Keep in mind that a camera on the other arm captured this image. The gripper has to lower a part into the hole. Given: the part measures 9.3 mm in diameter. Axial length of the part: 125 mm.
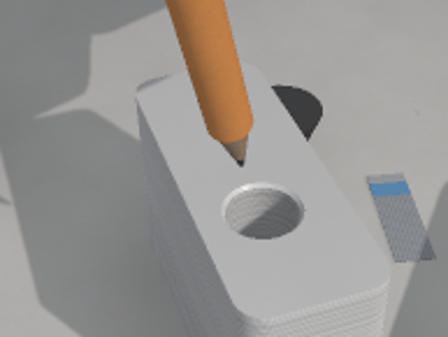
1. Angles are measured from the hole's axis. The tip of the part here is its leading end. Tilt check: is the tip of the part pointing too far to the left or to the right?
right
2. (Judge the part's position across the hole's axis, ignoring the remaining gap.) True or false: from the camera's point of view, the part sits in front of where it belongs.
True
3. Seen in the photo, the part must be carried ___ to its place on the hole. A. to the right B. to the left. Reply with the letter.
A
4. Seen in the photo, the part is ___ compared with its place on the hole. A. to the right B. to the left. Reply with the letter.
B
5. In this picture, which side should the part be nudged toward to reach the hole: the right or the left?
It should be nudged toward the right.
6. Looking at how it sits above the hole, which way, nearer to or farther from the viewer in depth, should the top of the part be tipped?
Away from the viewer
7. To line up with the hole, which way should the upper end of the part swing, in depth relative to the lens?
Away from the lens
